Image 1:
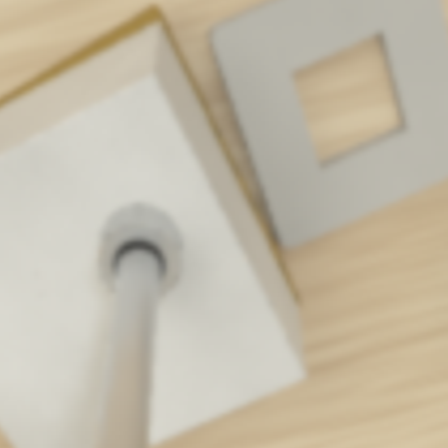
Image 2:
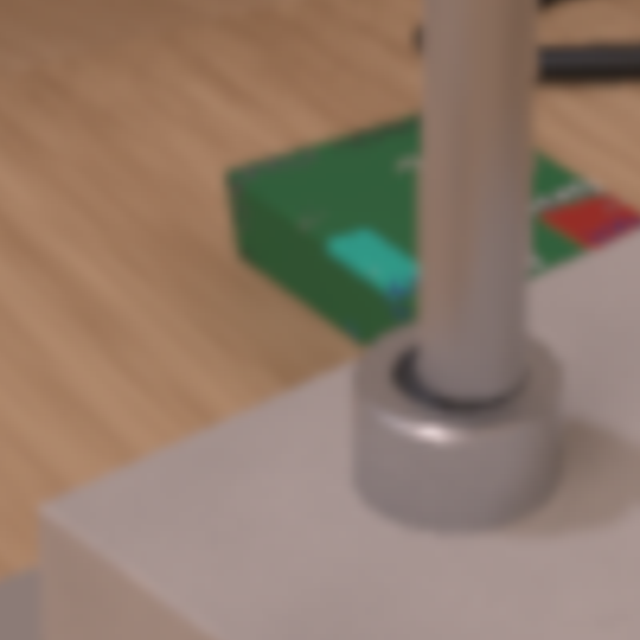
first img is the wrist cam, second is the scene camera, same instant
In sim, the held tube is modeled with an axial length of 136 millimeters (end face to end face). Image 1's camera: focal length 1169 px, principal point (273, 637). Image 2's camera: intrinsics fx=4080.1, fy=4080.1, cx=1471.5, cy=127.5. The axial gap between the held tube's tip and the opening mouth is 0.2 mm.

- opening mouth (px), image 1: (139, 265)
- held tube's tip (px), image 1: (139, 270)
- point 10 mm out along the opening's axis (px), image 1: (137, 286)
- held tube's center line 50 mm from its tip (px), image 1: (127, 393)
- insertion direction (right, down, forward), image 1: [-0.04, -0.67, 0.74]
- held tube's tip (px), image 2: (472, 370)
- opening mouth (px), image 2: (459, 373)
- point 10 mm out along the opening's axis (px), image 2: (461, 277)
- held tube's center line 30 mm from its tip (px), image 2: (479, 73)
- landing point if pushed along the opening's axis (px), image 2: (472, 371)
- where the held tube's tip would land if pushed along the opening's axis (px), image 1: (139, 270)

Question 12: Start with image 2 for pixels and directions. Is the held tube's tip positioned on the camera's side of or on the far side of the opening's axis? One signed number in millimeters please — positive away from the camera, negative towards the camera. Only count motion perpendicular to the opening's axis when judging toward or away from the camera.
0.3

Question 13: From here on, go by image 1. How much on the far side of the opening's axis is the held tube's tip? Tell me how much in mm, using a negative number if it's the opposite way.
1.1
